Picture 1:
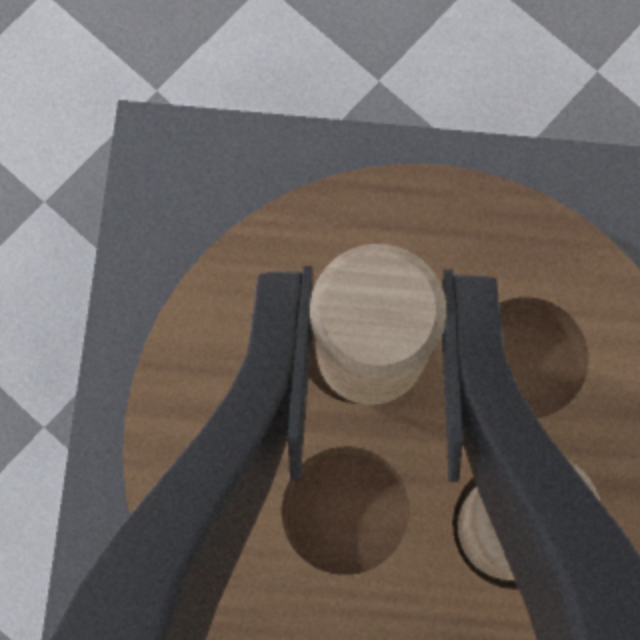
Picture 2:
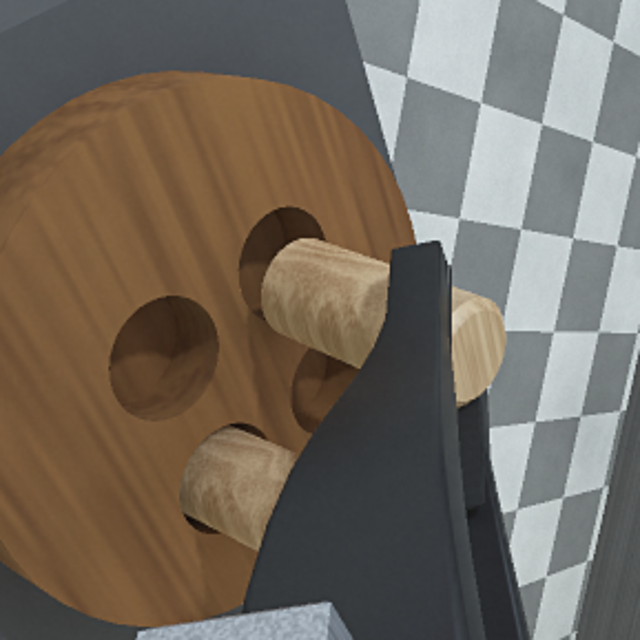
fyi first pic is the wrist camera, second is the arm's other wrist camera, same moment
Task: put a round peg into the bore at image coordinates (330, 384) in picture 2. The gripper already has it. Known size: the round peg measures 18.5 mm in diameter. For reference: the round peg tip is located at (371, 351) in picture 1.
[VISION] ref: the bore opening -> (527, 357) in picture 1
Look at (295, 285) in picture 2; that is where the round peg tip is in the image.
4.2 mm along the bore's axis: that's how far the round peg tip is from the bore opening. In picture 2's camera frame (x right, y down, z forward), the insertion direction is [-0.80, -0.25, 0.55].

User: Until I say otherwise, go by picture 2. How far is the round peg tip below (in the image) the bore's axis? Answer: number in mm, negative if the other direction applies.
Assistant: -16.1

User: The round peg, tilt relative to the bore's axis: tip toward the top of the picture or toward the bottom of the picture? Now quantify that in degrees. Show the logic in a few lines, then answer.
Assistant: Tip at (295, 285)
30 mm back along its center line: (416, 332)
If it were straight, that would be at (421, 321)
The difference has a component of 12.8 px toward the bottom of the picture
At about 6.02 px/mm, that's 12.8 / 6.02 = 2.1 mm
Its rear end leans asin(2.1 / 30) = 4° that way, so its tip points toward the top of the picture
So: up, 4 degrees

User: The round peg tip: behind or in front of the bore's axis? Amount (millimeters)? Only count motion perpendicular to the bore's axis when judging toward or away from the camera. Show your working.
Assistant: Picture 2: tip at (295, 285), bore at (330, 384)
Picture 1: tip at (371, 351), bore at (527, 357)
Let g be the gap along the axis, d the offset away from picture 2's camera, and s the offset downward in picture 2
s ≈ -16.1 mm
In picture 2 it looks -12.1 mm out along the axis: 0.75 g + 0.66 d + 0.04 s = -12.1
In picture 1 it looks -13.7 mm out along the axis: 0.23 g + 0.91 d - 0.34 s = -13.7
Solving: g = 4.2 mm, d = -22.1 mm
So: in front, 22.1 mm

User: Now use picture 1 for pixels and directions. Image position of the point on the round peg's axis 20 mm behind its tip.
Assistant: (374, 334)

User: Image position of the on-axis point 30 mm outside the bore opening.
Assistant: (551, 319)

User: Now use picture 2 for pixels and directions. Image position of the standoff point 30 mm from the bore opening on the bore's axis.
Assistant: (445, 424)

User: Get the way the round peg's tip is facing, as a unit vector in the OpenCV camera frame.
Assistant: [-0.77, -0.32, 0.56]

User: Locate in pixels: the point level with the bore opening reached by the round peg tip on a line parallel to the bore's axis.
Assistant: (280, 280)

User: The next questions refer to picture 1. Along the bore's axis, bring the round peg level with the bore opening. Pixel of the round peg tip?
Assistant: (371, 356)
